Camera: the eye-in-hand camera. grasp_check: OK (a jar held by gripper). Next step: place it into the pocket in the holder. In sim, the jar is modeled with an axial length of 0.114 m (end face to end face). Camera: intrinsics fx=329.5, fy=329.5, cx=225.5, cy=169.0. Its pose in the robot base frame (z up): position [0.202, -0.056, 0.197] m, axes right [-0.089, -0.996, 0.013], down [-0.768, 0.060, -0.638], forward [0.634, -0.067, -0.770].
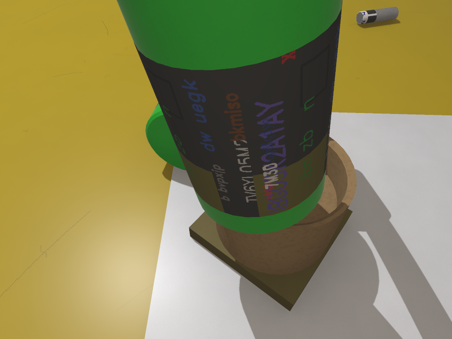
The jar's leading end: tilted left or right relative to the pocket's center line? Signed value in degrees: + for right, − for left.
+10
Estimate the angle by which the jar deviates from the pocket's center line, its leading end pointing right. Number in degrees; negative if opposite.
+10
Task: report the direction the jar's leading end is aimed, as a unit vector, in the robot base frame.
[-0.02, -0.18, -0.98]
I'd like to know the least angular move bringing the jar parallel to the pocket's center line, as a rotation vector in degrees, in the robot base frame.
[10, -1, 0]
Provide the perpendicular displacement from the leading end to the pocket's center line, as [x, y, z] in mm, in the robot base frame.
[13.1, -16.7, 0.0]
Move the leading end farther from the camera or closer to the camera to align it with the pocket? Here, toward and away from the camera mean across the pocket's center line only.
Farther
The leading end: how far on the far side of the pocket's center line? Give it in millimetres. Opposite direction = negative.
-17.7
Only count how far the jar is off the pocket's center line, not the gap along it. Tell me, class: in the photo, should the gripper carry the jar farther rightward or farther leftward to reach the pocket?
It should carry it farther rightward.
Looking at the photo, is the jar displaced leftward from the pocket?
Yes
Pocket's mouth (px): (284, 167)
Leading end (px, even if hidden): (258, 179)
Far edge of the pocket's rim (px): (291, 126)
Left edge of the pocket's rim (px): (224, 156)
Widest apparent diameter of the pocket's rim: 127 px
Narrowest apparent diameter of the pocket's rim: 95 px
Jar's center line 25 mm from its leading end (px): (253, 143)
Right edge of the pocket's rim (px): (348, 179)
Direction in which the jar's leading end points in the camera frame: [0.17, 0.63, 0.76]
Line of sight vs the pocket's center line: 41°
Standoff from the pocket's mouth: 8.3 mm
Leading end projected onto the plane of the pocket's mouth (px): (257, 189)
